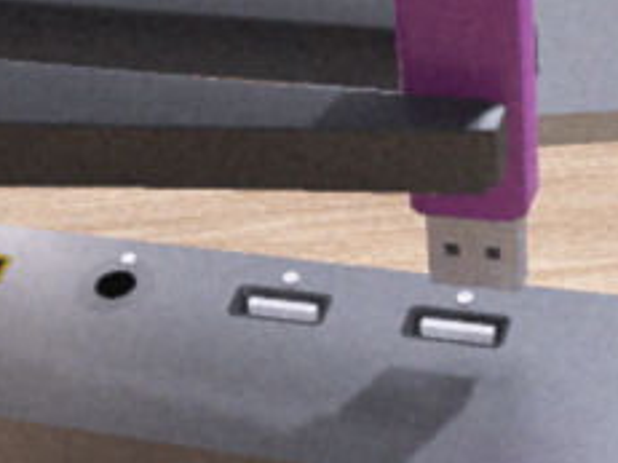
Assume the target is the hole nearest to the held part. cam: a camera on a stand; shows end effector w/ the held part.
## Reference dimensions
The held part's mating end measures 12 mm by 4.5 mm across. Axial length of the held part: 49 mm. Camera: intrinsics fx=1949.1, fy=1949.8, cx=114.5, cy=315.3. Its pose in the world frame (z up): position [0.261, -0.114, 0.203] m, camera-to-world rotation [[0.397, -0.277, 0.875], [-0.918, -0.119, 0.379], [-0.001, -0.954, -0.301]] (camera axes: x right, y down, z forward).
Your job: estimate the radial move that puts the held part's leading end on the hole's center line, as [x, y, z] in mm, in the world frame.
[-0.2, 3.6, -0.1]
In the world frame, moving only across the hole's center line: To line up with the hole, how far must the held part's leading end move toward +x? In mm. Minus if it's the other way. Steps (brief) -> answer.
Move to the right ≈ -3.5 mm, along [0.26, -0.96, 0.13]
Move further from the camera ≈ 0.8 mm, along [0.85, 0.29, 0.44]
x: -3.5 × 0.26 + 0.8 × 0.85 = -0.2 mm
So: -0.2
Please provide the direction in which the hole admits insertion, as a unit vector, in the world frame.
[0.46, 0.00, -0.89]
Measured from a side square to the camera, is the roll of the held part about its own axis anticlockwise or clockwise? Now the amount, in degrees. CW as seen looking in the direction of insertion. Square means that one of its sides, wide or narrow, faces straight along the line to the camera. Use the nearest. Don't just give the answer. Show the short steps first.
Across its tip, its midline runs from (433, 275) to (525, 283)
Square to the camera, that would run from (431, 281) to (526, 276)
So it's rolled about 15° clockwise
So: 15° clockwise
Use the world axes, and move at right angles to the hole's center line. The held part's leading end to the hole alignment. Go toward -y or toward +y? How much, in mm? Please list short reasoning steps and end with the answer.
Move to the right ≈ -3.5 mm, along [0.26, -0.96, 0.13]
Move further from the camera ≈ 0.8 mm, along [0.85, 0.29, 0.44]
y: -3.5 × -0.96 + 0.8 × 0.29 = 3.6 mm
So: 3.6 mm +y
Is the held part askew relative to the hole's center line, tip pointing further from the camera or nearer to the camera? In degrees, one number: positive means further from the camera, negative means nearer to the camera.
-9
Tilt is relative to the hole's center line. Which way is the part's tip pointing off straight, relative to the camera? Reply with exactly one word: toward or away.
toward
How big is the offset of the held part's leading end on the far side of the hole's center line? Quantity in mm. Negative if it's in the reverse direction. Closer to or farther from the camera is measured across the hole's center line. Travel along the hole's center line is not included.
-0.8
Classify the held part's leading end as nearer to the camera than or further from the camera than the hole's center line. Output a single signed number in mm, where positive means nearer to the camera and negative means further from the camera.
0.8
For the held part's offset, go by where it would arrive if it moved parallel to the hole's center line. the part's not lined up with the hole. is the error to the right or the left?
to the right
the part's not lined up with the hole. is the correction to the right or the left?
to the left
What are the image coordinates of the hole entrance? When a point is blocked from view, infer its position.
(455, 326)
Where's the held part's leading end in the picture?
(478, 279)
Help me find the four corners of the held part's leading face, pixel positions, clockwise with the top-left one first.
(437, 265), (529, 274), (521, 293), (429, 284)
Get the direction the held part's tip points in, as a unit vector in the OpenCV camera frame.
[0.15, 0.83, 0.55]
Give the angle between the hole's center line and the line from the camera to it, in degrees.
46
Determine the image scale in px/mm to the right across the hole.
7.6
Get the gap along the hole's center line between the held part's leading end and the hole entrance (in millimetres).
8.9
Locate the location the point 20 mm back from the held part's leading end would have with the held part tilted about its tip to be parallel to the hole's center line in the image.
(469, 159)
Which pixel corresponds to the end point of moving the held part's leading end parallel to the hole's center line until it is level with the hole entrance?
(482, 328)
